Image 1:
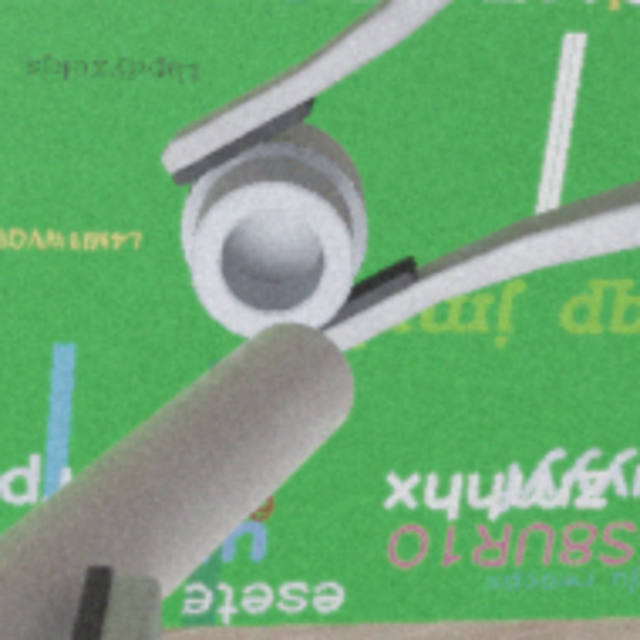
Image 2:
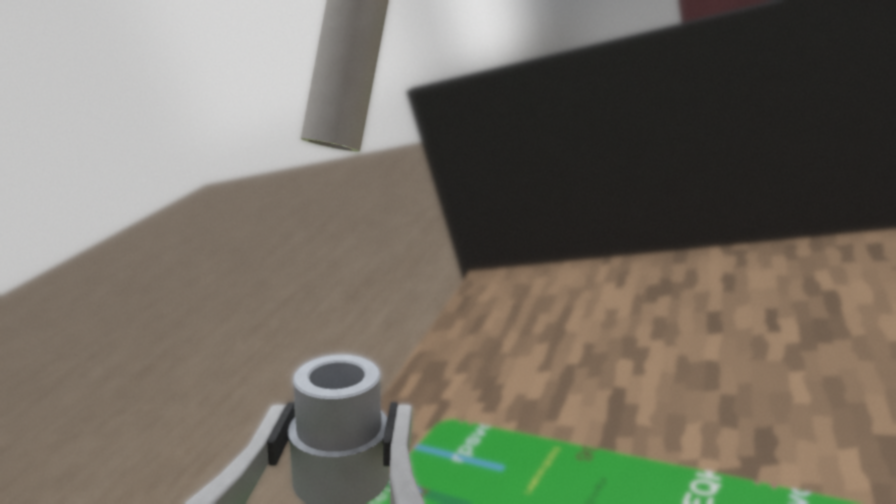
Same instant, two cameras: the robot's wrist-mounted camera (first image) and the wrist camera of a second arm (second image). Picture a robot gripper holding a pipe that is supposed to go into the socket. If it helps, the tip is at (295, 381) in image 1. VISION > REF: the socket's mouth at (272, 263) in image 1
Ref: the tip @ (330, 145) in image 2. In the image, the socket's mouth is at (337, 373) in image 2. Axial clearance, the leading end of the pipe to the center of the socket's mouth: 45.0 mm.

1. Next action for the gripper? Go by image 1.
Tilt the pipe's tail end 20° right, pivoting on its tip. Shift the pipe 2.5 mm left and 3.0 mm away from the camera. Then push it straight in.

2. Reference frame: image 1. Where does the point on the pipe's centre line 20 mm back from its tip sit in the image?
(198, 467)

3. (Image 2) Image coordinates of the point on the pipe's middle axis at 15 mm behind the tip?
(347, 56)

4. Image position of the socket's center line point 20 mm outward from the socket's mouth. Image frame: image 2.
(333, 277)

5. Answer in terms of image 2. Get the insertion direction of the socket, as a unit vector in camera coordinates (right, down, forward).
[-0.02, 0.94, 0.33]

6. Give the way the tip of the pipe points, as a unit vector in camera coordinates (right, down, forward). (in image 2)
[-0.19, 0.98, 0.02]

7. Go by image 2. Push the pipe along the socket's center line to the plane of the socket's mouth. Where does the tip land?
(339, 384)

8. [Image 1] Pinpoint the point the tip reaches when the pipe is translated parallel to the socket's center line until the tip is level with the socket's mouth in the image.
(298, 235)
